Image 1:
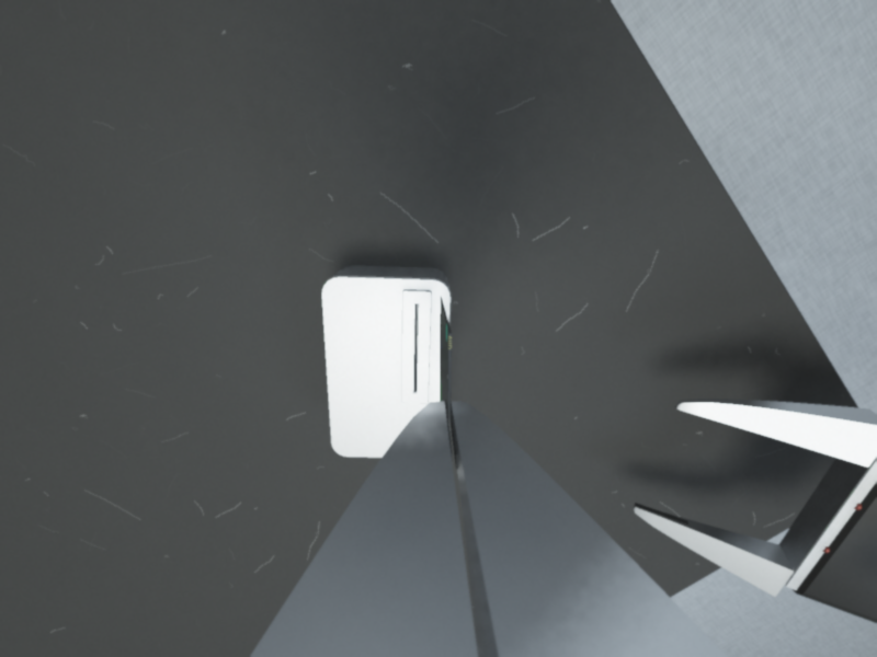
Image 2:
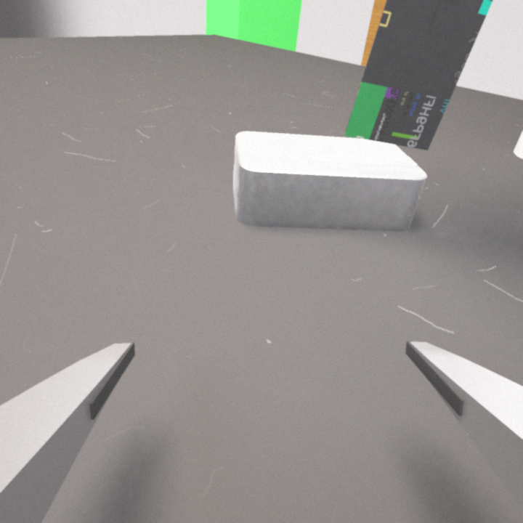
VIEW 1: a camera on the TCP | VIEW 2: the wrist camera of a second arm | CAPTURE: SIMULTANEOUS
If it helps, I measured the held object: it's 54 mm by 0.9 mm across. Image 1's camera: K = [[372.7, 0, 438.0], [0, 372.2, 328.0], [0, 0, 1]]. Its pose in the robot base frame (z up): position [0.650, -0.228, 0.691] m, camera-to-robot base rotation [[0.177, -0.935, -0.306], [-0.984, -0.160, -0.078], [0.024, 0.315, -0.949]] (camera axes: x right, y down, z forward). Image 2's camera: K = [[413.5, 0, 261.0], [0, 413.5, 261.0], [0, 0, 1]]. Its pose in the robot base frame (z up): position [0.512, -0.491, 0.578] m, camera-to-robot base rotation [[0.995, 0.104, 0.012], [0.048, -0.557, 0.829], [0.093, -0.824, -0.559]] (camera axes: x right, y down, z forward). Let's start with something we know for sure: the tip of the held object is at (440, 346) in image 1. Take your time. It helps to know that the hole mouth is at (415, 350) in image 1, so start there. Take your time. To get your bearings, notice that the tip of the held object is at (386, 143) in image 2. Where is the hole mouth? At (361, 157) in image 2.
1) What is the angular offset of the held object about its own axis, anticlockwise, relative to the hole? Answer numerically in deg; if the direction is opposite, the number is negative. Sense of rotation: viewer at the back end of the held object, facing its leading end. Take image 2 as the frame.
2
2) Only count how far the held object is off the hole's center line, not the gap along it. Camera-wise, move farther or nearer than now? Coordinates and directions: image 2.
Farther
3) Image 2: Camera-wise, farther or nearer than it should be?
Nearer
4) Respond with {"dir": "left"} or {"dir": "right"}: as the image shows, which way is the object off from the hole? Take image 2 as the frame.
{"dir": "right"}
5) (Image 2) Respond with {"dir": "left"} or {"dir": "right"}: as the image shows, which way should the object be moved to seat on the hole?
{"dir": "left"}
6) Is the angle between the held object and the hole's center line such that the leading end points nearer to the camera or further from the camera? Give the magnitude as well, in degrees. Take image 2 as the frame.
3° nearer
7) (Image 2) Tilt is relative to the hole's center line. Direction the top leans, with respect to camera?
Away from the camera.
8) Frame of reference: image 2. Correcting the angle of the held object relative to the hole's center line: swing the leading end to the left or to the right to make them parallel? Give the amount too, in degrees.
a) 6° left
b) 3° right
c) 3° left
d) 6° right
d
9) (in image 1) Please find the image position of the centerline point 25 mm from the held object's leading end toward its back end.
(442, 360)
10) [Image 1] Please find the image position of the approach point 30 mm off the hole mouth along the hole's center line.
(413, 372)
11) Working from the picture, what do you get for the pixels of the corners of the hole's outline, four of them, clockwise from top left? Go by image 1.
(415, 305), (417, 306), (416, 391), (414, 390)
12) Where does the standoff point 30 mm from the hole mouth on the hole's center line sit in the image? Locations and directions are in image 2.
(373, 108)
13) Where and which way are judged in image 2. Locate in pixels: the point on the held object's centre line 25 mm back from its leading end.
(403, 99)
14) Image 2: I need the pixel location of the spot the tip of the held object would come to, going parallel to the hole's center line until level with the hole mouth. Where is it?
(380, 166)
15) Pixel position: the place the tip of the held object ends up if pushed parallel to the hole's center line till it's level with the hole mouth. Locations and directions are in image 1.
(439, 337)
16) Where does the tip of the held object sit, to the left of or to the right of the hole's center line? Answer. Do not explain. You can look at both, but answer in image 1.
right
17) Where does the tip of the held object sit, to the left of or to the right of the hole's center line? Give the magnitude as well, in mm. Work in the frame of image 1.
14 mm right
